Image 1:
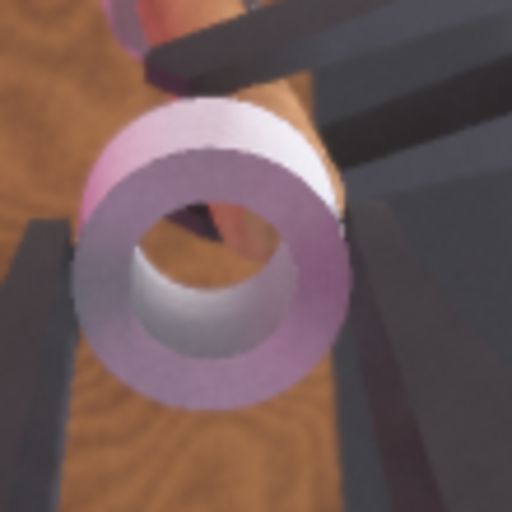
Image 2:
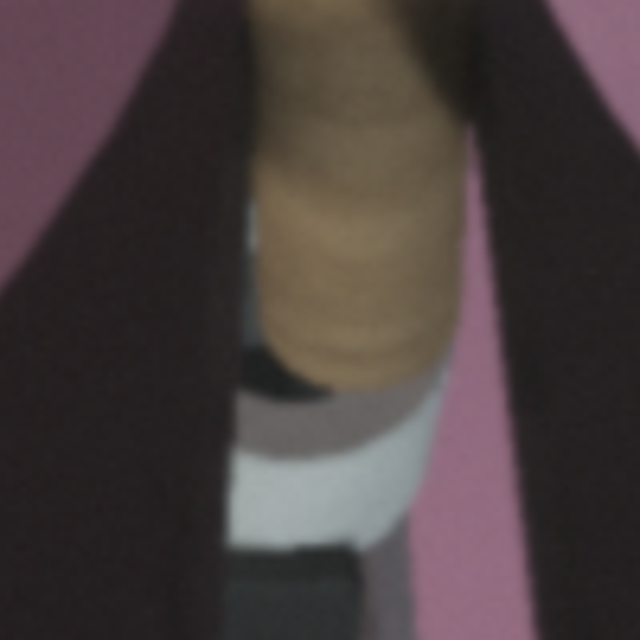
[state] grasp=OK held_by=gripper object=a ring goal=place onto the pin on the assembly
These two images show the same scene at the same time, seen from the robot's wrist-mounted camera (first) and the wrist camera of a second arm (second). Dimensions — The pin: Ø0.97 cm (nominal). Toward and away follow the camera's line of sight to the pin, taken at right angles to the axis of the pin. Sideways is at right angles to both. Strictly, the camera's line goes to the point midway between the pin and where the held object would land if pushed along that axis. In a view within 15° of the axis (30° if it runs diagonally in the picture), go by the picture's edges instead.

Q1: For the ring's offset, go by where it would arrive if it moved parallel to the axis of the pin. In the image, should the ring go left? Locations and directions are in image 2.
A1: No
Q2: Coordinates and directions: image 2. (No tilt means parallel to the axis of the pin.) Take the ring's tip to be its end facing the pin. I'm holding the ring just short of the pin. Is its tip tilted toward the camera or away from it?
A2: Toward the camera.
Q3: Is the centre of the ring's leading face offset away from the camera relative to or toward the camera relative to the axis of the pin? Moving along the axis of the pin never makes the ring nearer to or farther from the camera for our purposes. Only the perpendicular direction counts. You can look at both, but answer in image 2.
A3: away
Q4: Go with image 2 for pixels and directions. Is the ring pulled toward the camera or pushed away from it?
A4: pushed
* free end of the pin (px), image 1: (284, 214)
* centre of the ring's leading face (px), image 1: (208, 219)
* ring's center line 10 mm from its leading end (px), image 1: (211, 270)
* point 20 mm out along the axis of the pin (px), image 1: (341, 337)
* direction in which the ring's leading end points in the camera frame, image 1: [-0.06, -0.25, 0.97]
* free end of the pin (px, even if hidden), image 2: (360, 331)
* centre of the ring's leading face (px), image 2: (292, 314)
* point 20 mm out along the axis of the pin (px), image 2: (358, 558)
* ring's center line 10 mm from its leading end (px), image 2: (279, 408)
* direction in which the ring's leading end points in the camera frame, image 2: [0.12, -0.66, -0.74]
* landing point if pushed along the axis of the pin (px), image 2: (290, 232)
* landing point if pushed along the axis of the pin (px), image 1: (195, 183)
